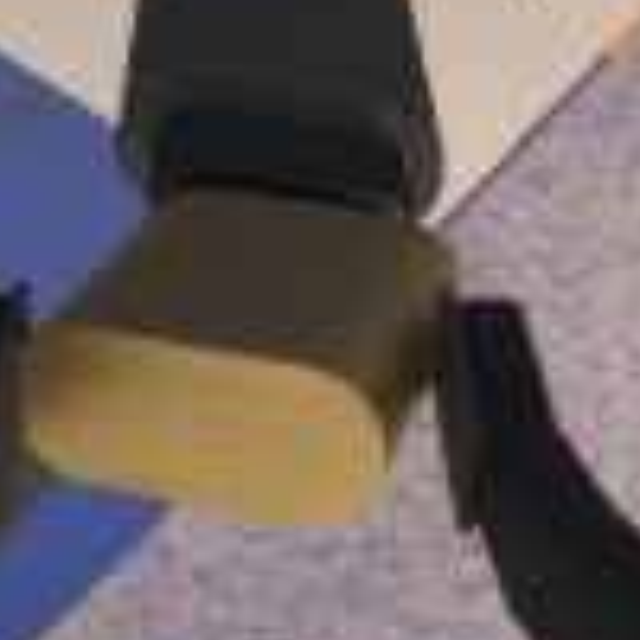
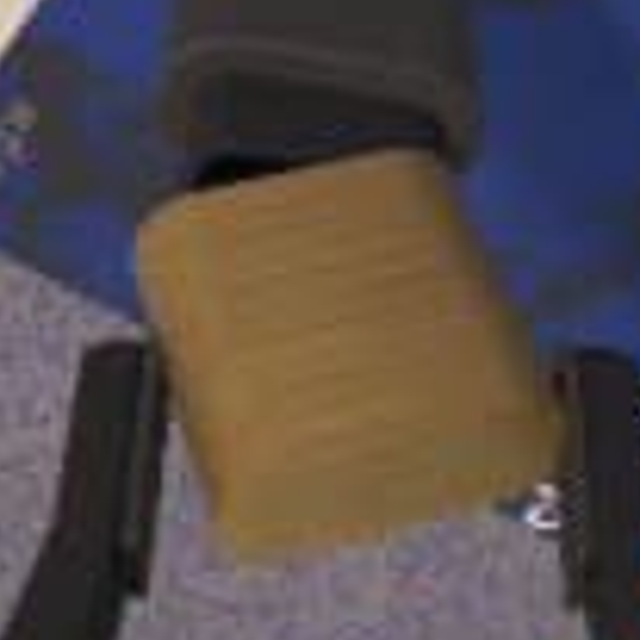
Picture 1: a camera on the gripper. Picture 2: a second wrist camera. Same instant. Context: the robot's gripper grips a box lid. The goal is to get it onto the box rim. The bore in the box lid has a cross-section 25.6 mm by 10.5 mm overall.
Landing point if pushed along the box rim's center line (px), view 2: [296, 188]
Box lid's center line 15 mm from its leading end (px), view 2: [347, 358]
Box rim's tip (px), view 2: [314, 202]
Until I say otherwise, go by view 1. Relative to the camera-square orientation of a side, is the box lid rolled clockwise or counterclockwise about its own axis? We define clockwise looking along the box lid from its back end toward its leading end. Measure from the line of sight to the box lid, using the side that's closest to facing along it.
Counterclockwise
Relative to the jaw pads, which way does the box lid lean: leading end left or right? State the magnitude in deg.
19° right
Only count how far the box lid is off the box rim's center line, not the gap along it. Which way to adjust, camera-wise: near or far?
Near.
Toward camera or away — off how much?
1.6 mm away from the camera.
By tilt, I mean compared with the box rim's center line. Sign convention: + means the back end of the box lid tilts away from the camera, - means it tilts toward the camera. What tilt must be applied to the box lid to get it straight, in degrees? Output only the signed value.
+9
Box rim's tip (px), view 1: [283, 225]
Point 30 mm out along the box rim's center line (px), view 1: [290, 449]
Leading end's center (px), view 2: [294, 222]
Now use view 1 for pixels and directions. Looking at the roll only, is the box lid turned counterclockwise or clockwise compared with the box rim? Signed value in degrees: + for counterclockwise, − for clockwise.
12
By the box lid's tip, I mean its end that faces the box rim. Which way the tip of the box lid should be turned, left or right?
It should be turned to the left.
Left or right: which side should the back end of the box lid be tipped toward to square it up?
Right
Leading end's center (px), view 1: [302, 270]
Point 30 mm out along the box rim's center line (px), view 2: [301, 462]
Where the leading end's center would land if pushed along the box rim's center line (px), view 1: [300, 241]
